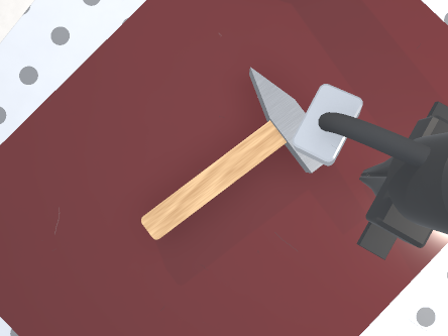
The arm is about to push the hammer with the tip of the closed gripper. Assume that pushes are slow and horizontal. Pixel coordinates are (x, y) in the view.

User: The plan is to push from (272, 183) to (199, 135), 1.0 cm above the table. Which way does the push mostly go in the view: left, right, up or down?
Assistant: left

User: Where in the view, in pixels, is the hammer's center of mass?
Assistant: (285, 130)

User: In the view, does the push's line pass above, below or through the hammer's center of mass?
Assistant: Below it

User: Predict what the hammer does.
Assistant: It slides, and turns clockwise by about 40° (seen from above).
